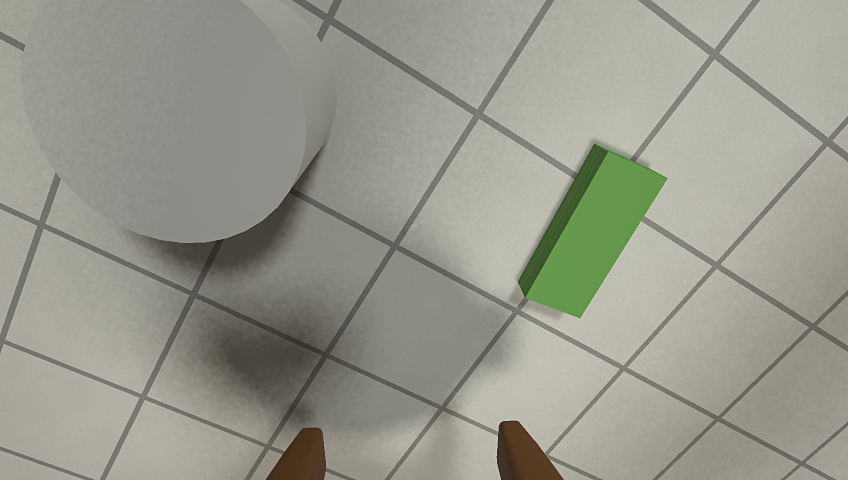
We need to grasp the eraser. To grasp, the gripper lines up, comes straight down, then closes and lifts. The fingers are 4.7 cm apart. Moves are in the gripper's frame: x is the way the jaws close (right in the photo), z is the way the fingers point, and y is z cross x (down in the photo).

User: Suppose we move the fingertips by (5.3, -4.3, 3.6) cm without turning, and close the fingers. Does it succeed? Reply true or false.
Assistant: true
